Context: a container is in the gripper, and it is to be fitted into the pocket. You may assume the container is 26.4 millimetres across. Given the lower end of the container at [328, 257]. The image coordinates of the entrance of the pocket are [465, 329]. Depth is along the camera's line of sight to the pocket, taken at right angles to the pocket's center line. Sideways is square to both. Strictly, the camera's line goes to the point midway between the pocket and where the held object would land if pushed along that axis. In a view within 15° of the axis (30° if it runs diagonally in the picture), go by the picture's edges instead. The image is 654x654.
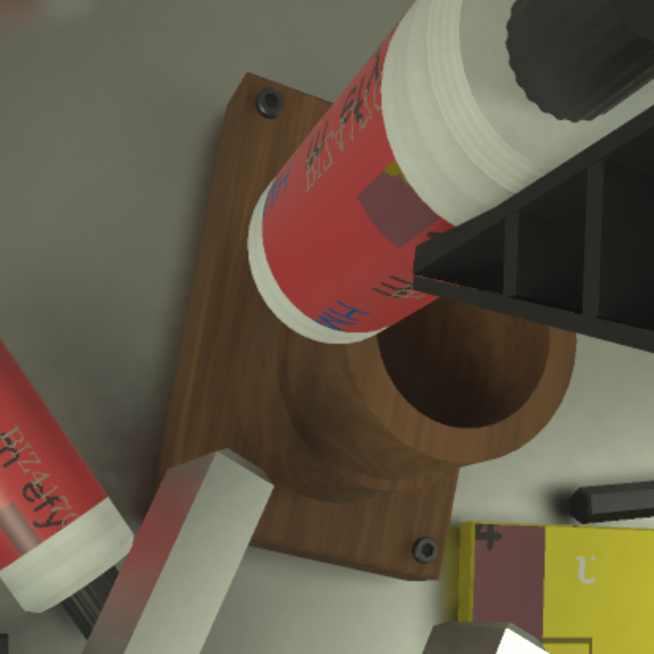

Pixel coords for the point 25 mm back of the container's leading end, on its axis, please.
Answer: [409, 186]
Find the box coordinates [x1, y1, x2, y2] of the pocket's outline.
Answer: [376, 230, 549, 428]
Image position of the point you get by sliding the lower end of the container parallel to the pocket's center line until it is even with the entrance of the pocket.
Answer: [316, 267]
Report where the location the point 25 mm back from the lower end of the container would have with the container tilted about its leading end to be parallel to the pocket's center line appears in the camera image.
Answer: [412, 185]
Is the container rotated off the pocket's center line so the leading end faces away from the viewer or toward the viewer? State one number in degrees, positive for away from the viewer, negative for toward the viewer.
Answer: 1
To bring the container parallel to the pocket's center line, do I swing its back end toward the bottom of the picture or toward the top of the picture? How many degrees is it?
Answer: 0°
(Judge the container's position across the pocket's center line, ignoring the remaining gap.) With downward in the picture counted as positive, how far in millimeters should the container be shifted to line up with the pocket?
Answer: +20 mm
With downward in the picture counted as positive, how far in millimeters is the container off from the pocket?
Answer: -20 mm
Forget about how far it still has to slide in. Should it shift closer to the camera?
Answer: No
